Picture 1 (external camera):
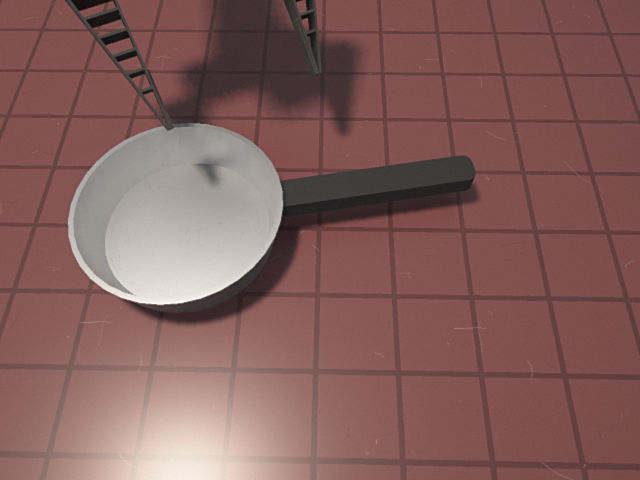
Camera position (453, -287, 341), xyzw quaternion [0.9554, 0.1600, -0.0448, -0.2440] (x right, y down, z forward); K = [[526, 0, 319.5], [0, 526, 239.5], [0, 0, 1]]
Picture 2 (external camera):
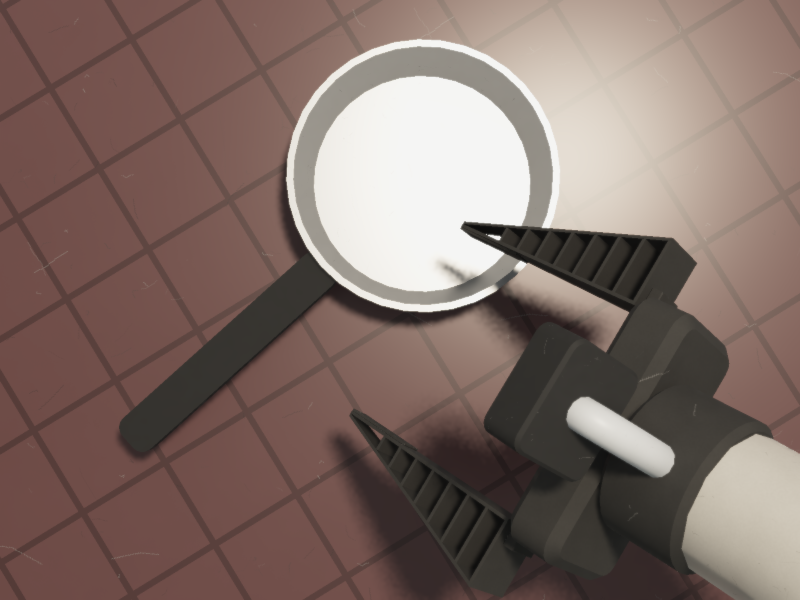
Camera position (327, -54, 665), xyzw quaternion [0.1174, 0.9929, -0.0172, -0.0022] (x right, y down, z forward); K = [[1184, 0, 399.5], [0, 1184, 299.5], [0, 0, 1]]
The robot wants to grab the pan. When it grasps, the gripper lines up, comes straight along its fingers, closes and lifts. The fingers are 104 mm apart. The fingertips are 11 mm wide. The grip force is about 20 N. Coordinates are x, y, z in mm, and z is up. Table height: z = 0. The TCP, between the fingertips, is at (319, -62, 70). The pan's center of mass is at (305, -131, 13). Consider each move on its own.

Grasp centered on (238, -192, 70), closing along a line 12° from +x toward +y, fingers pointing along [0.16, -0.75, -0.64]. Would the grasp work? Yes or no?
No

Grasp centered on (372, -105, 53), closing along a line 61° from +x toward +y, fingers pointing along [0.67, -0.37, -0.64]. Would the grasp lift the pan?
No.

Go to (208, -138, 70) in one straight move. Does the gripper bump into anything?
No.

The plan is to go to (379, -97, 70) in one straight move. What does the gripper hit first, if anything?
Nothing

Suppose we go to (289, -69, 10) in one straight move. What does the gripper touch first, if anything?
The pan
